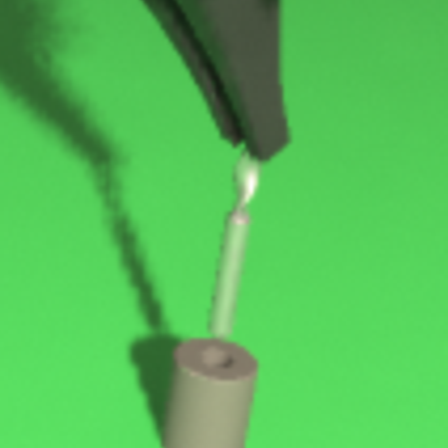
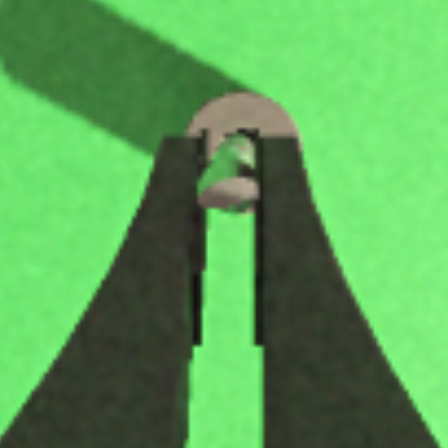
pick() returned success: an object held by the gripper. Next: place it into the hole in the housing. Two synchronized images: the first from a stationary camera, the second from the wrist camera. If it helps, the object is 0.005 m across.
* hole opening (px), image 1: (216, 358)
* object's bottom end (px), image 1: (219, 332)
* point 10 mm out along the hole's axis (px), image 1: (223, 314)
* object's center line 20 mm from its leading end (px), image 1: (234, 243)
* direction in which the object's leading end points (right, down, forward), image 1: [-0.11, 0.93, 0.36]
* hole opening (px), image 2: (241, 153)
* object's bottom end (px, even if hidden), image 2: (235, 153)
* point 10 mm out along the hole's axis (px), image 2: (241, 157)
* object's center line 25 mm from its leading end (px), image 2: (233, 165)
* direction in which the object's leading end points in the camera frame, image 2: [0.00, -0.10, 1.00]
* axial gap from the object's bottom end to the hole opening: 5.4 mm
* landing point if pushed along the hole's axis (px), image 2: (236, 151)
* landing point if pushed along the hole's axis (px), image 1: (215, 356)
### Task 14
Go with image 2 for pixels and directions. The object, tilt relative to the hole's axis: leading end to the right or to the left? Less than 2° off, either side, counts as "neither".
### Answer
neither
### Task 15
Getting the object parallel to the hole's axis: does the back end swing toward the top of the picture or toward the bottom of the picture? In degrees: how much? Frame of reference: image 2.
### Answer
0°
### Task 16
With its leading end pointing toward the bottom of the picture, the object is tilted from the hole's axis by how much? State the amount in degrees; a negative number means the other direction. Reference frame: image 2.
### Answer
0
